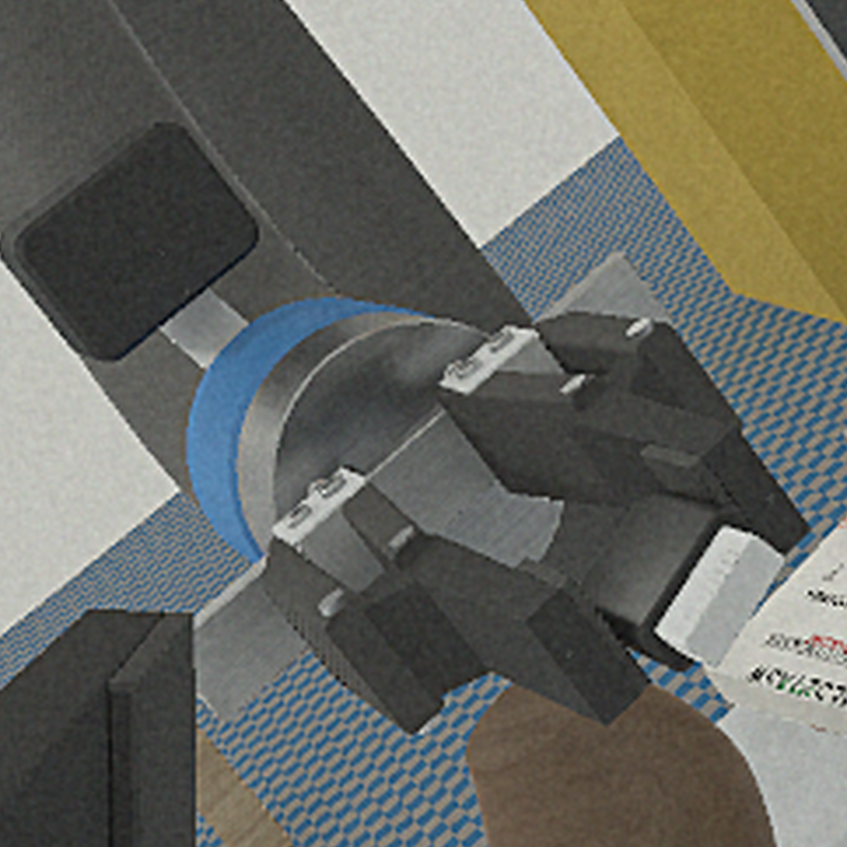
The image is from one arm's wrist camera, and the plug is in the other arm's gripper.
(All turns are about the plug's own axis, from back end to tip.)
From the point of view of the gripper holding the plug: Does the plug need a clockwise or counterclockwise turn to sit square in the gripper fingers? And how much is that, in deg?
counterclockwise, 14°
